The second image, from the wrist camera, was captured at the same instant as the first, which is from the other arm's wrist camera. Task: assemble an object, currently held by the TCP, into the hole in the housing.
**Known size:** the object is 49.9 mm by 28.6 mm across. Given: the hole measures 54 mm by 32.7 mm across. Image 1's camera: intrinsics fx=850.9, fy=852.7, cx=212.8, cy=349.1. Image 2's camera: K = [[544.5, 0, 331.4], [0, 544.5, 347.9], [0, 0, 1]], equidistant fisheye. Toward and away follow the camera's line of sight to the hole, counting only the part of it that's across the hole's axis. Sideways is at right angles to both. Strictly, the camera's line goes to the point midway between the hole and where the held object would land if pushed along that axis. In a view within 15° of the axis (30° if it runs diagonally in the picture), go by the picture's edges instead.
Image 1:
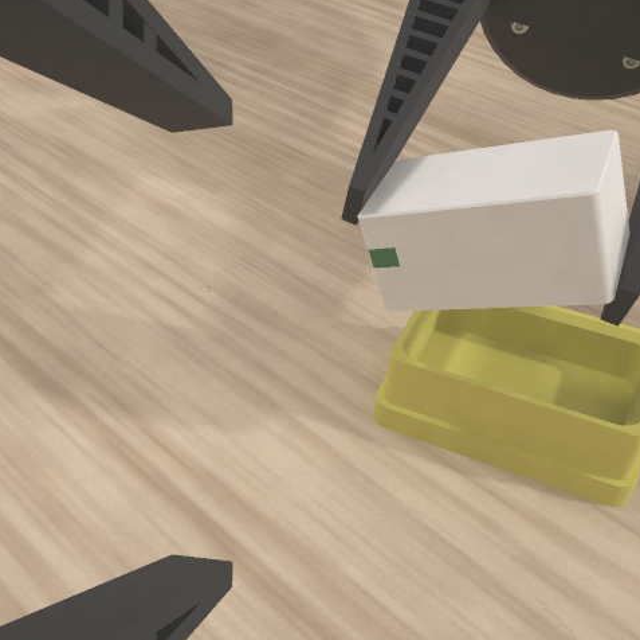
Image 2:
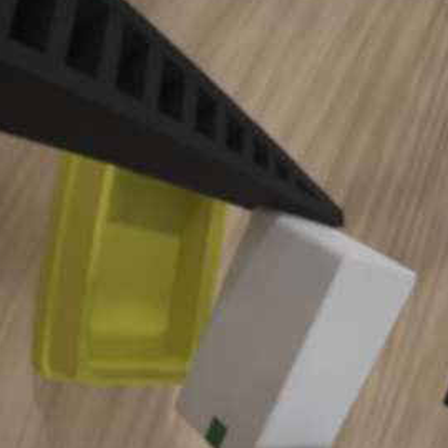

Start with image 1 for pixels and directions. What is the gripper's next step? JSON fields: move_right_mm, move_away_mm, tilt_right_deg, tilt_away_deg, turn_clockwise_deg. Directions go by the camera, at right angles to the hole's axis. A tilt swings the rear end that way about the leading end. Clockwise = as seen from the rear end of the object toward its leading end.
{"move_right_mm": 10.1, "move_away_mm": 9.0, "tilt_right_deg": 21, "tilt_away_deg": -1, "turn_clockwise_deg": 1}
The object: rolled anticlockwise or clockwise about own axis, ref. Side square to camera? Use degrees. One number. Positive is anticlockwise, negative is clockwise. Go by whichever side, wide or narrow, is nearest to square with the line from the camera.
-18
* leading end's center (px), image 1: [504, 274]
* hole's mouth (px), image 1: [529, 346]
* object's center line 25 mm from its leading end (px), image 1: [483, 175]
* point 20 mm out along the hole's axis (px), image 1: [548, 283]
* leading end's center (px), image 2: [254, 316]
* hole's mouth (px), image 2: [159, 264]
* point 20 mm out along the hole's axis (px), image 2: [212, 268]
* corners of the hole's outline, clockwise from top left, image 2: [126, 141], [223, 176], [193, 371], [89, 370]
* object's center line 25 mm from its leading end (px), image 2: [331, 373]
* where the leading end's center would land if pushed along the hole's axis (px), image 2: [183, 304]
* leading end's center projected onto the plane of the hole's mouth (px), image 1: [482, 358]
